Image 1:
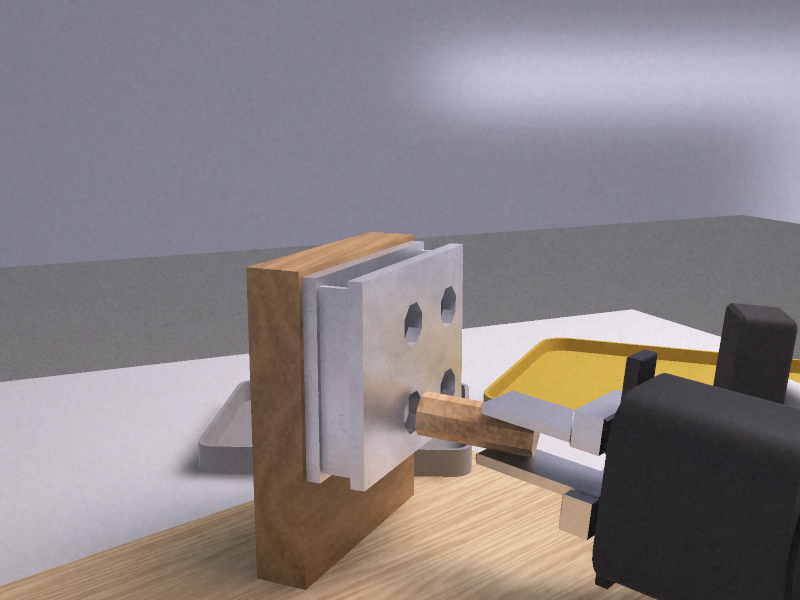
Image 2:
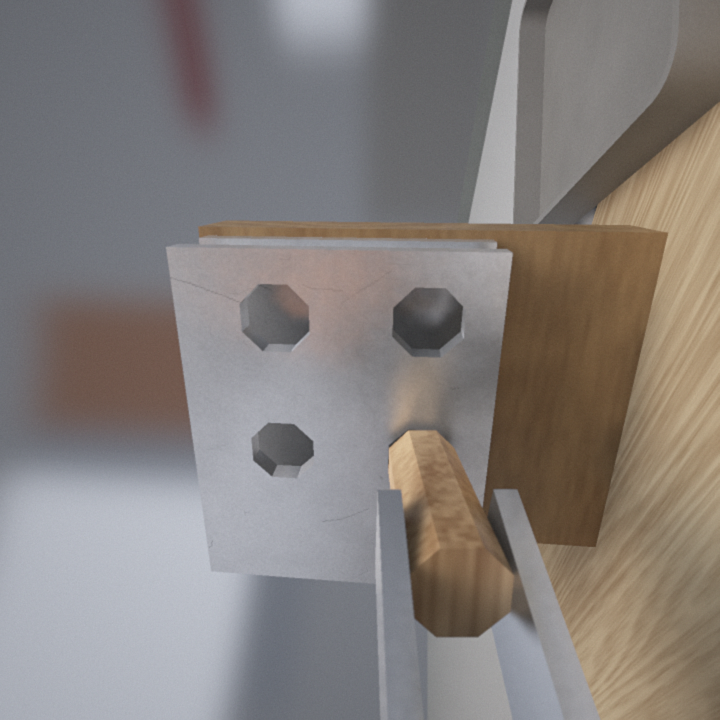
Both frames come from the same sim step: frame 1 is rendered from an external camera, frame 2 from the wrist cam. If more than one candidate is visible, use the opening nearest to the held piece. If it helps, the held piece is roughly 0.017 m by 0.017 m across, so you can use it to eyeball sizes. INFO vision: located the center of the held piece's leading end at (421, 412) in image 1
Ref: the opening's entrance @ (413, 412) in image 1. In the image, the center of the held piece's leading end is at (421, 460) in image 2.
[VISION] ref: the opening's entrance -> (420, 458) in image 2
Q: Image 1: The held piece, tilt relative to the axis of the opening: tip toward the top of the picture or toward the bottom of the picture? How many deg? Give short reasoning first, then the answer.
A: Tip at (421, 412)
30 mm back along its center line: (491, 426)
If it were straight, that would be at (489, 422)
The difference has a component of 3.3 px toward the bottom of the picture
At about 2.48 px/mm, that's 3.3 / 2.48 = 1.3 mm
Its back end leans asin(1.3 / 30) = 2° that way, so its tip points toward the top of the picture
Answer: Up, 2 degrees
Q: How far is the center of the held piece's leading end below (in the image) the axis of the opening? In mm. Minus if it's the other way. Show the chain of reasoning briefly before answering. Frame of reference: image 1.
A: Tip at (421, 412), opening at (413, 412)
Gap along the axis ≈ 3.2 mm
Pushed straight in, it lands at (414, 411)
Its miss has a component of 1.0 px toward the top of the picture
Scale that way ≈ 2.42 px/mm
Offset = 1.0 / 2.42 = 0.4 mm
Answer: -0.4
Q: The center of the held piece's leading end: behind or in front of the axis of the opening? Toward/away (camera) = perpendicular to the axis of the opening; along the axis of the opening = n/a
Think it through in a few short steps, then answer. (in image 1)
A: Image 1: tip at (421, 412), opening at (413, 412)
Image 2: tip at (421, 460), opening at (420, 458)
Let g be the gap along the axis, d the offset away from image 1's camera, and s the offset downward in image 1
s ≈ -0.4 mm
In image 1 it looks 3.5 mm out along the axis: 0.92 g + 0.39 d = 3.5
In image 2 it looks 0.6 mm out along the axis: 0.53 g - 0.76 d + 0.36 s = 0.6
Solving: g = 3.3 mm, d = 1.3 mm
Answer: Behind
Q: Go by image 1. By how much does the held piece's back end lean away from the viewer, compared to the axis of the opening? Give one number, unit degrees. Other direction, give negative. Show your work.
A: If it were straight, the held piece would be seen about 68° from end-on
It's seen about 76° from end-on
Its back end leans 76 - 68 = 8° away from the viewer, so its tip points toward the viewer
Answer: 8
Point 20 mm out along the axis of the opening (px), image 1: (458, 419)
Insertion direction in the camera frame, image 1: [-0.91, -0.09, 0.41]
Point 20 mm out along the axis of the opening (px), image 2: (423, 505)
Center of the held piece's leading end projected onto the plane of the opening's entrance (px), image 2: (420, 454)
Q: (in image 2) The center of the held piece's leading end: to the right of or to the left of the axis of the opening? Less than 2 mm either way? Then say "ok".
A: ok
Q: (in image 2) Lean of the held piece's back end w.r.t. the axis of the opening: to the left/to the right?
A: Right
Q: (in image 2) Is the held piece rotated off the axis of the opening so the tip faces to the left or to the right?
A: Left
